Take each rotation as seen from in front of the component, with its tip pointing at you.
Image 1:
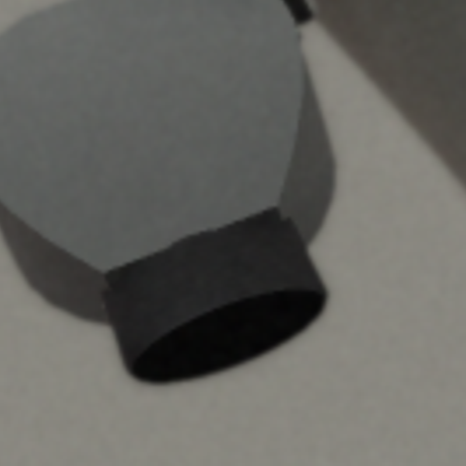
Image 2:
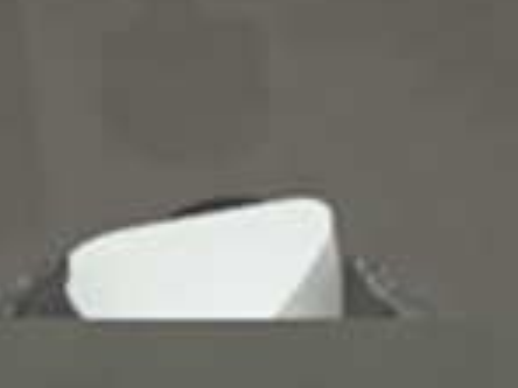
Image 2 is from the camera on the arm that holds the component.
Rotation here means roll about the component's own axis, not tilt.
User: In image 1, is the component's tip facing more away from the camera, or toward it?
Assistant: toward

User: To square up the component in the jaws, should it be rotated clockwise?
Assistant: no

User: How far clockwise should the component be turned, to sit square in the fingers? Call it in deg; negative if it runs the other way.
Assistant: -11
